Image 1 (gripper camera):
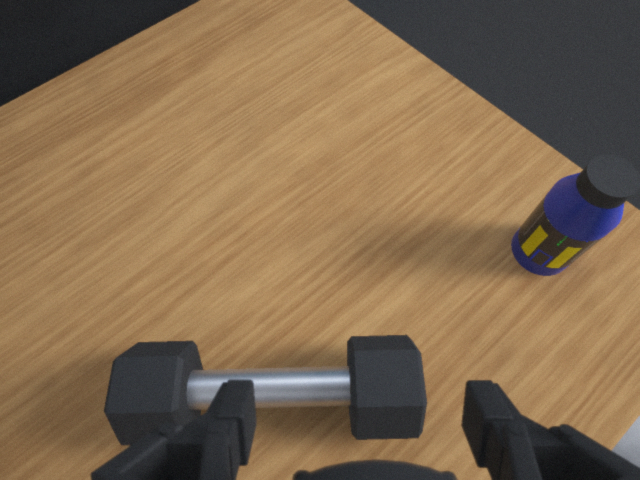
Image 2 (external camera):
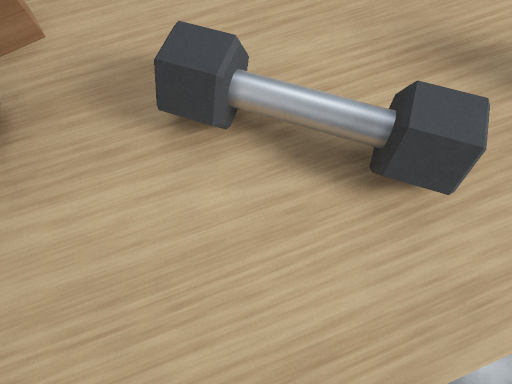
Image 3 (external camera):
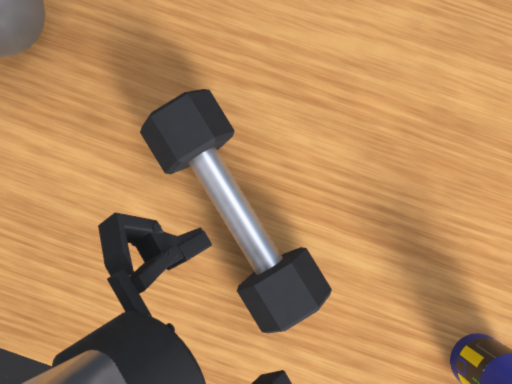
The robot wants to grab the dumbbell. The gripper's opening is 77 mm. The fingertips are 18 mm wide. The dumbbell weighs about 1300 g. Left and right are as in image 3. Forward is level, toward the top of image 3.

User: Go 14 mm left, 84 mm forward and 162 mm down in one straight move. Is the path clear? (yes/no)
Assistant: no
